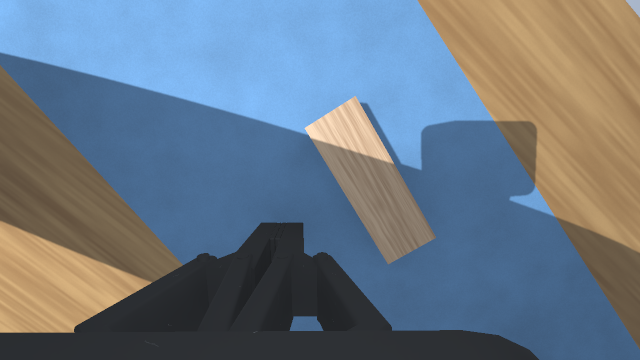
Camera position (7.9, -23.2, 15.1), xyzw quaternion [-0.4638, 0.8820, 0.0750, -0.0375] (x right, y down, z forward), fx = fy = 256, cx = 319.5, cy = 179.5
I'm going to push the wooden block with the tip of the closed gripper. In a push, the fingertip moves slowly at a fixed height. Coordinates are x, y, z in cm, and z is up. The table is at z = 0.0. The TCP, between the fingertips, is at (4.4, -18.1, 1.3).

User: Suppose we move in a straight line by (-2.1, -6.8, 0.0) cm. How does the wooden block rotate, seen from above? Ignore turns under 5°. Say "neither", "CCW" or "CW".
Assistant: CCW
